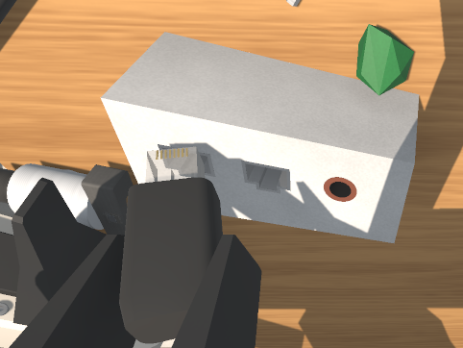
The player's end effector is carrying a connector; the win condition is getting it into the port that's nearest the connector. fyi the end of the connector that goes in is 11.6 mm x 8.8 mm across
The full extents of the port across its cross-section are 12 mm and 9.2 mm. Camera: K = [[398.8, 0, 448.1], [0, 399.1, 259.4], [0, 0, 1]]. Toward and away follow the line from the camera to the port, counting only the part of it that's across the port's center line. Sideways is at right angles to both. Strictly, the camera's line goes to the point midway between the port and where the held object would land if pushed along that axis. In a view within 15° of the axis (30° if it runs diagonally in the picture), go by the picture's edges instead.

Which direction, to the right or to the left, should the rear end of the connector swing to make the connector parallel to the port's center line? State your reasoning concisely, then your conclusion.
Tip at (176, 157)
50 mm back along its center line: (177, 310)
If it were straight, that would be at (75, 314)
The difference has a component of 85.7 px to the right
At about 5.8 px/mm, that's 85.7 / 5.8 = 14.8 mm
Its rear end leans asin(14.8 / 50) = 17° that way, so its tip points to the left
Answer: left

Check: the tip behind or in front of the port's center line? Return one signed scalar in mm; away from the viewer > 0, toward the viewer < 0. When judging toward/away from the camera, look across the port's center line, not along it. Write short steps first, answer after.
Tip at (176, 157), port at (187, 161)
Gap along the axis ≈ 6.3 mm
Pushed straight in, it lands at (185, 143)
Its miss has a component of 14.2 px toward the viewer
Scale that way ≈ 2.32 px/mm
Offset = 14.2 / 2.32 = 6.1 mm
Answer: -6.1

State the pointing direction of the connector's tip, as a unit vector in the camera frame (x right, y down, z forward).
[-0.35, -0.79, 0.51]

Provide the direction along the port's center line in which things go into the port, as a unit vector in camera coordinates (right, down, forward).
[-0.01, -0.79, 0.61]

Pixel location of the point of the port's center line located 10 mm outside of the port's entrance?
(173, 183)
